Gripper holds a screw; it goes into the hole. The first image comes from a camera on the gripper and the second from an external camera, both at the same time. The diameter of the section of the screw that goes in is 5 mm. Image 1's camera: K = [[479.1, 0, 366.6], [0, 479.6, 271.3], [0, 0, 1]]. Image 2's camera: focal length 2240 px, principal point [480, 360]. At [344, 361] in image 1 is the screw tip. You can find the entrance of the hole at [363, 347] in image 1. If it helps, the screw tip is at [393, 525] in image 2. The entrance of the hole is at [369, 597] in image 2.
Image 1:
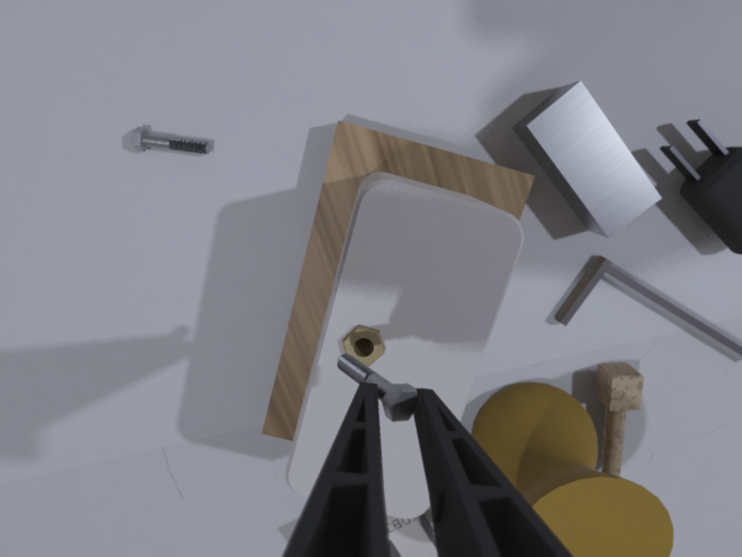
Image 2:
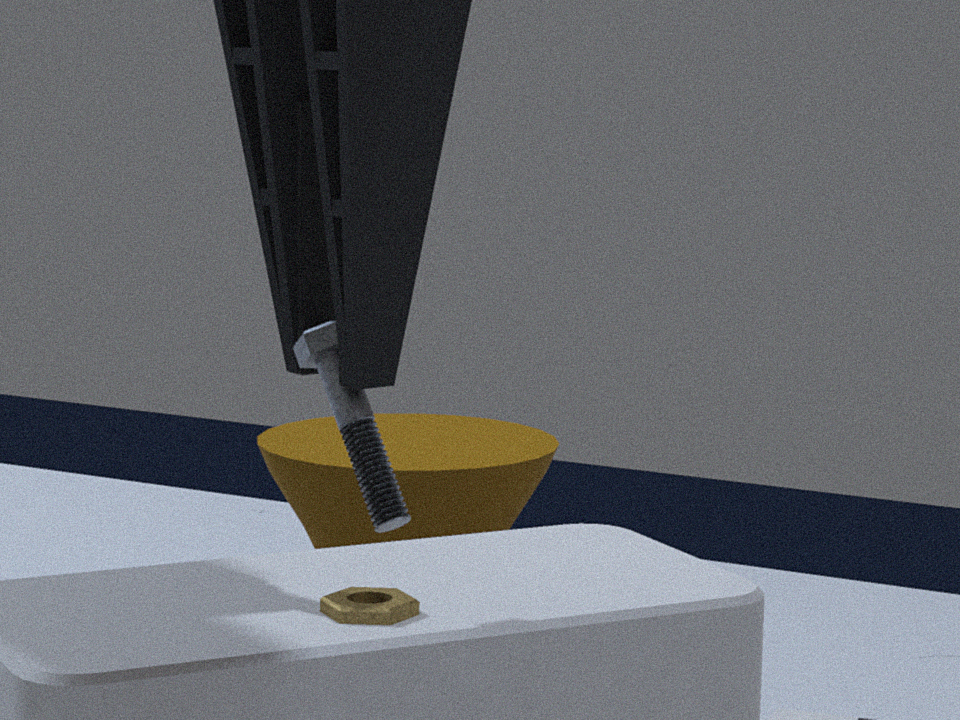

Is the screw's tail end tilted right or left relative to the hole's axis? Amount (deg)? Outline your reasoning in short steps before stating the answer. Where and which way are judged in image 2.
Leading end at [393, 525]
20 mm back along its center line: [342, 382]
If it were straight, that would be at [395, 369]
The difference has a component of 53.4 px left
At about 7.89 px/mm, that's 53.4 / 7.89 = 6.8 mm
Its tail end leans asin(6.8 / 20) = 20° that way, so its leading end points right
Final answer: Left, 20 degrees
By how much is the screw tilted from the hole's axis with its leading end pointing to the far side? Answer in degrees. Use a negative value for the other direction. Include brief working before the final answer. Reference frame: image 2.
If it were straight, the screw would be seen about 77° from end-on
It's seen about 102° from end-on
Its tail end leans 102 - 77 = 25° to the far side, so its leading end points to the near side
Final answer: -25
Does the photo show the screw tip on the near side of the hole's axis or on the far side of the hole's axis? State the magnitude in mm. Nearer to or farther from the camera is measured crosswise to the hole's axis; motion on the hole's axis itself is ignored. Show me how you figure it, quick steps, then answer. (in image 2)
Image 2: leading end at [393, 525], hole at [369, 597]
Image 1: leading end at [344, 361], hole at [363, 347]
Let g be the gap along the axis, d the offset away from image 2's camera, and s the offset to the right in image 2
s ≈ 2.9 mm
In image 2 it looks 9.1 mm out along the axis: 0.97 g + 0.26 d = 9.1
In image 1 it looks -5.2 mm across the axis (right is positive): 0.77 d - 0.64 s = -5.2
Solving: g = 10.5 mm, d = -4.3 mm
Final answer: Near side, 4.3 mm
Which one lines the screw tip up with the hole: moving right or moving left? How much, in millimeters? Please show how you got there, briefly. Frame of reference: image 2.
Leading end at [393, 525], hole at [369, 597]
Gap along the axis ≈ 10.6 mm
Pushed straight in, it lands at [392, 606]
Its miss has a component of 22.6 px right
Scale that way ≈ 7.81 px/mm
Offset = 22.6 / 7.81 = 2.9 mm
Final answer: Left, 2.9 mm
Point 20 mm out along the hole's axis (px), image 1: [363, 379]
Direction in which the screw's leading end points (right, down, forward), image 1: [-0.54, -0.21, 0.81]
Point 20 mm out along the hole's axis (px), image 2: [371, 445]
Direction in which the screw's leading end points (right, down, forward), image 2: [0.34, 0.90, -0.26]
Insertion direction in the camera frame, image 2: [-0.02, 0.99, 0.15]
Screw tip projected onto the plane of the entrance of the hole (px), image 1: [345, 345]
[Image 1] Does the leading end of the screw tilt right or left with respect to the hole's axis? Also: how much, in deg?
Left, 32 degrees
